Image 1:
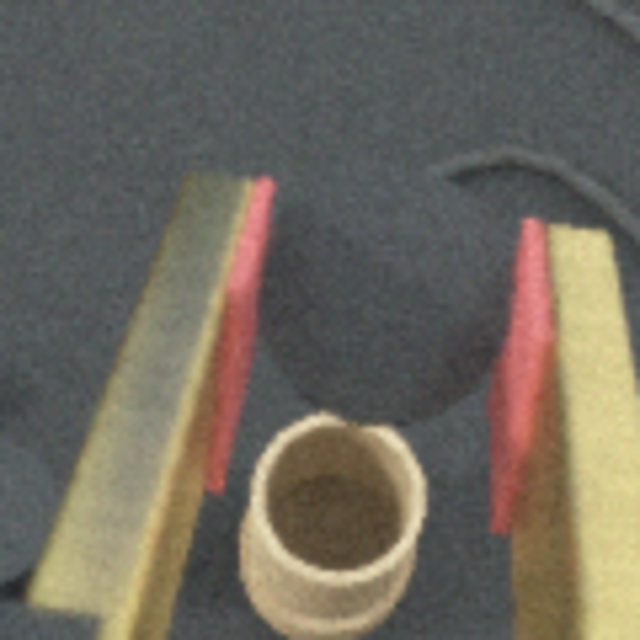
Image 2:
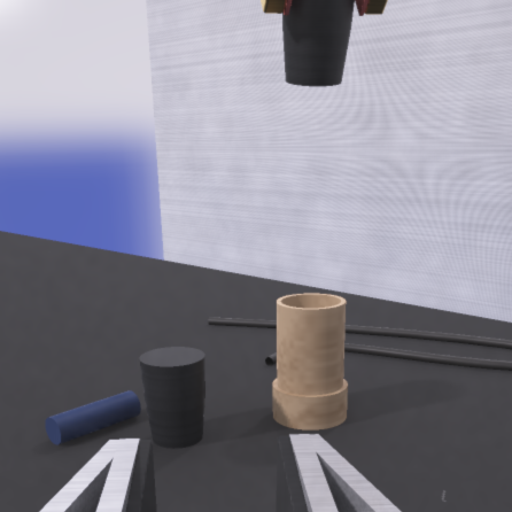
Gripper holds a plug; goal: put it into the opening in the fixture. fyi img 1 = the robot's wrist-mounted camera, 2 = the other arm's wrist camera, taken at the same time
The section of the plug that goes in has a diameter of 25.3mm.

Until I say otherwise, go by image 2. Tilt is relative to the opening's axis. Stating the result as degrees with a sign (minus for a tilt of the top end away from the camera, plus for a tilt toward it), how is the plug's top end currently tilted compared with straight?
+12°
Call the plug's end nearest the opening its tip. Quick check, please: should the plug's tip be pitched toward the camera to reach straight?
Yes
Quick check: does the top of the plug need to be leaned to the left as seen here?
Yes.
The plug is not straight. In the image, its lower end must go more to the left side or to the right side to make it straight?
right
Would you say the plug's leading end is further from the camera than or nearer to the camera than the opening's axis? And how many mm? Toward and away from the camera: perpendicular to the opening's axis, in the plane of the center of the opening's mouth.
0.1 mm further
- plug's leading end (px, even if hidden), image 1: (374, 335)
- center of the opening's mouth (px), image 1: (338, 496)
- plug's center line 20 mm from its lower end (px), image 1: (380, 313)
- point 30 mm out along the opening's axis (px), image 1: (349, 450)
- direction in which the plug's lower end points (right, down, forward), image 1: [-0.03, 0.20, 0.98]
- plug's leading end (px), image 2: (313, 81)
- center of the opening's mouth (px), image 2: (310, 300)
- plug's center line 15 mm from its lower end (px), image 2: (316, 37)
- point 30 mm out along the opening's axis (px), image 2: (311, 229)
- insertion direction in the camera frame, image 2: [0.02, 0.92, 0.38]
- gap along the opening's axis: 84.9 mm
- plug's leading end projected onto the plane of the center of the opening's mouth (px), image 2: (310, 300)
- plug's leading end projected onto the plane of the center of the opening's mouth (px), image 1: (338, 495)
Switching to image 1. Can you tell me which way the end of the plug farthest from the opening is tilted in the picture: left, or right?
Left
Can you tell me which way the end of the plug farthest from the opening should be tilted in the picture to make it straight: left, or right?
Right
